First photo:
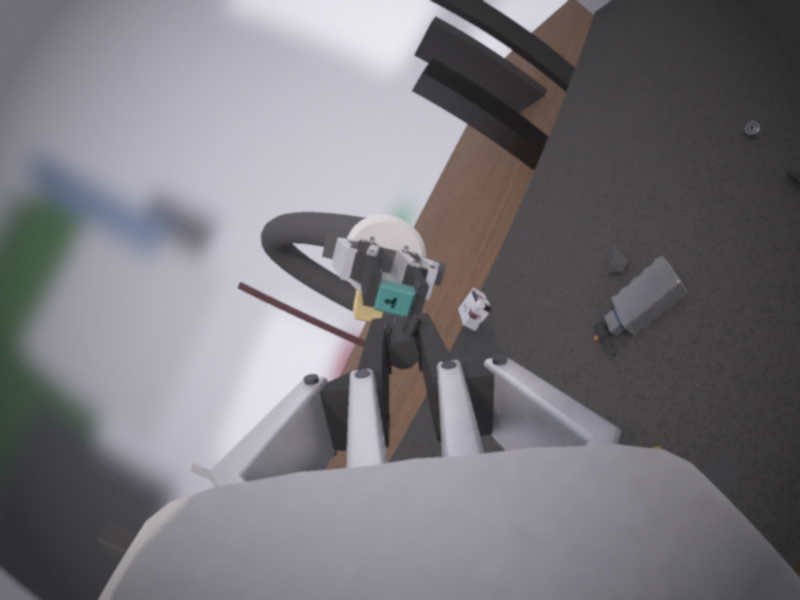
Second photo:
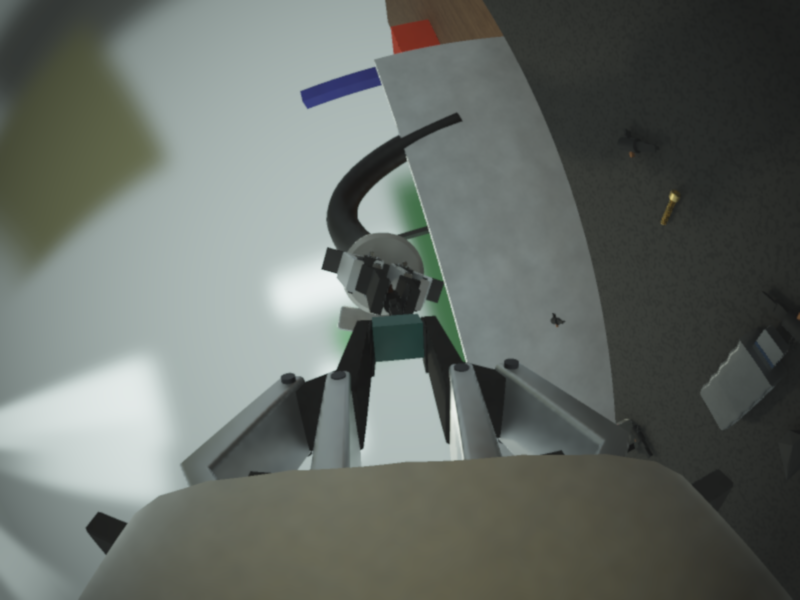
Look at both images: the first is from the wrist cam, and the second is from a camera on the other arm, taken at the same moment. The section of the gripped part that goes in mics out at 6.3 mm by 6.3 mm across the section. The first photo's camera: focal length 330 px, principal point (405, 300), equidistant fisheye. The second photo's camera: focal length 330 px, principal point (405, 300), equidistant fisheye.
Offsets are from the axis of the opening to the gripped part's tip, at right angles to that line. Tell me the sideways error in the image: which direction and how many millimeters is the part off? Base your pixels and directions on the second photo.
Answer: Right, 4.8 mm
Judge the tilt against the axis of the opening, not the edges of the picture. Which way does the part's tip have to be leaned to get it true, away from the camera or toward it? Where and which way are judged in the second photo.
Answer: Away
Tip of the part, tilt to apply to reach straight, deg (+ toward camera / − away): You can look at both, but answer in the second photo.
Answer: -2°
